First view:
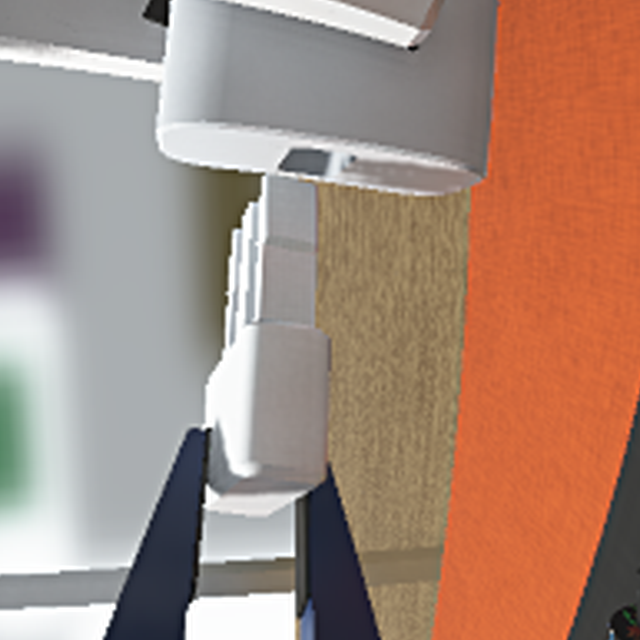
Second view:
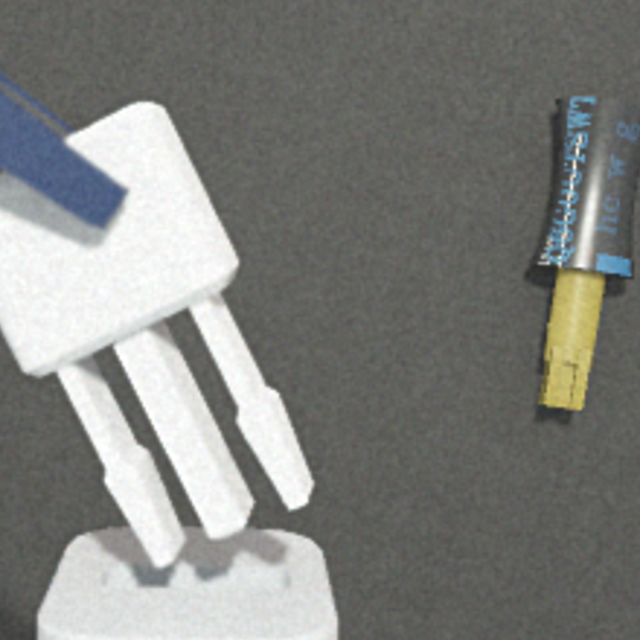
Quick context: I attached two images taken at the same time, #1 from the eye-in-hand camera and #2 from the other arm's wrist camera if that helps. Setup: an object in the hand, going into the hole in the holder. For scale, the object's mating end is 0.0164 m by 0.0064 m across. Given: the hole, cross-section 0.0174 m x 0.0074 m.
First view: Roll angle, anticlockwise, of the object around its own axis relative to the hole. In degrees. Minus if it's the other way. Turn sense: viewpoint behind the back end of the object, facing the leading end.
-10
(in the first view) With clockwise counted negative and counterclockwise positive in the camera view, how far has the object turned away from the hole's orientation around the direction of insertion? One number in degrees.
-10°
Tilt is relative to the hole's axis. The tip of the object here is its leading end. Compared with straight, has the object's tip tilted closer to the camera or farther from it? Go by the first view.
Farther from the camera.
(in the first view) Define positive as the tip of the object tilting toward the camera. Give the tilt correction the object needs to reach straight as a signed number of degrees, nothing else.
27
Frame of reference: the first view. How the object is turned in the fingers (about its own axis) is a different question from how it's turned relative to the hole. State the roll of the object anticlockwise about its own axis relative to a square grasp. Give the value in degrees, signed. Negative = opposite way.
-9
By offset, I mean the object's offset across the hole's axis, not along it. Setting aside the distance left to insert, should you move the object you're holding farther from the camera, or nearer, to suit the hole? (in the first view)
Nearer
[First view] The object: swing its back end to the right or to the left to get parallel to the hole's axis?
left
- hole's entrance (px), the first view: (313, 163)
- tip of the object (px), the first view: (273, 210)
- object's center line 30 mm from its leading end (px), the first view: (260, 442)
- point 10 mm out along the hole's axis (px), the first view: (305, 244)
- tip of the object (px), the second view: (235, 524)
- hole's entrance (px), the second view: (196, 577)
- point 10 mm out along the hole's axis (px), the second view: (197, 471)
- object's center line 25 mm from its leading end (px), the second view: (108, 271)
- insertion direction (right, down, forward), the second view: [-0.01, 0.98, 0.20]
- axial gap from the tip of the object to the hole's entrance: 6 mm
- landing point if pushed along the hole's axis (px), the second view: (234, 589)
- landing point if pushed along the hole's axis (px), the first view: (278, 163)
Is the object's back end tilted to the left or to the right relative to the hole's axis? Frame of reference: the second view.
left
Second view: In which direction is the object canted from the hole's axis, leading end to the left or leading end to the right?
right
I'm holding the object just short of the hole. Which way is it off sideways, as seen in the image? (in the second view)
Right.
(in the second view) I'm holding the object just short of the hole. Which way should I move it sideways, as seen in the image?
Left.
